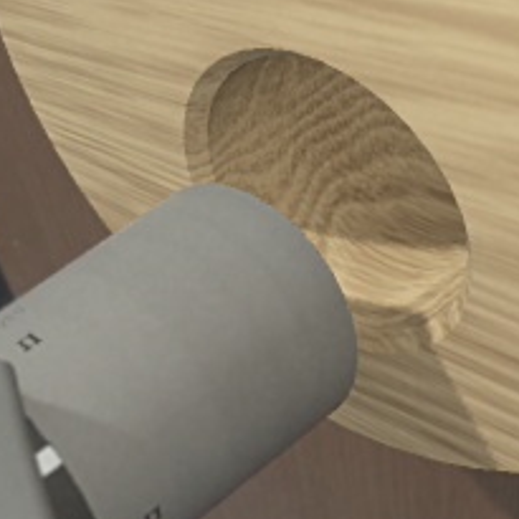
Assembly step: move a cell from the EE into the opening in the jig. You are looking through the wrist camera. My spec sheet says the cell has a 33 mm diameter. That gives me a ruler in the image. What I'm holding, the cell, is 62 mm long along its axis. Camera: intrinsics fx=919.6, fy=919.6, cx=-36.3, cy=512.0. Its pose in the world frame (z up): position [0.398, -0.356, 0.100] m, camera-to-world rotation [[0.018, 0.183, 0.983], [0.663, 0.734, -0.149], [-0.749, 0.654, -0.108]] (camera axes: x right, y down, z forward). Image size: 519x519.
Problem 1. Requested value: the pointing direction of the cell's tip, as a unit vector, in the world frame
[0.14, 0.06, -0.99]
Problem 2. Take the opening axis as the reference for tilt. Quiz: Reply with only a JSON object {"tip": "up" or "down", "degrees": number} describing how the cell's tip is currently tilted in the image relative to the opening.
{"tip": "down", "degrees": 4}
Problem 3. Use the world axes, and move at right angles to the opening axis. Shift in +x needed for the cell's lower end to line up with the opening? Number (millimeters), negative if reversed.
-10.6
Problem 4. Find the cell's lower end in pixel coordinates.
(246, 307)
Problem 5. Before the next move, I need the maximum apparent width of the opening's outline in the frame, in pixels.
320 px
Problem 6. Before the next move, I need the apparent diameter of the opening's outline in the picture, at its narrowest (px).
195 px
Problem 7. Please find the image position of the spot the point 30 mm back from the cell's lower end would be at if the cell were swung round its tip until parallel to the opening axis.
(66, 465)
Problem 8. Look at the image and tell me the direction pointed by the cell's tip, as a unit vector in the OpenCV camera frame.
[0.78, -0.58, 0.24]
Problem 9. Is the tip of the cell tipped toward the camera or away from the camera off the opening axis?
Away
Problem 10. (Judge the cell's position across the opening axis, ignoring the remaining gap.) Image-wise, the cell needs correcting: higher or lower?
Higher
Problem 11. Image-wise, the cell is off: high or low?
Low
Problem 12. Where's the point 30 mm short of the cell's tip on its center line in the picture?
(62, 444)
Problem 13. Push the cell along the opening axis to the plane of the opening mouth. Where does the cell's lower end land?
(292, 267)
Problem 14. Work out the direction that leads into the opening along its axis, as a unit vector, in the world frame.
[0.00, 0.00, -1.00]
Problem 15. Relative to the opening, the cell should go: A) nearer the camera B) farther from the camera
A
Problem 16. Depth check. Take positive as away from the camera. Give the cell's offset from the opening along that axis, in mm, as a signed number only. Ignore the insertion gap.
+10.3
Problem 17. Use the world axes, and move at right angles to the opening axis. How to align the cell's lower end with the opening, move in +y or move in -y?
-y
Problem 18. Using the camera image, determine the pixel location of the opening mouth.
(311, 214)
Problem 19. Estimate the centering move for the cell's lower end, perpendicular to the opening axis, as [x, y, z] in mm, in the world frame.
[-10.6, -1.8, 0.0]
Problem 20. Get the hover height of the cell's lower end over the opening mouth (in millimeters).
7.9 mm
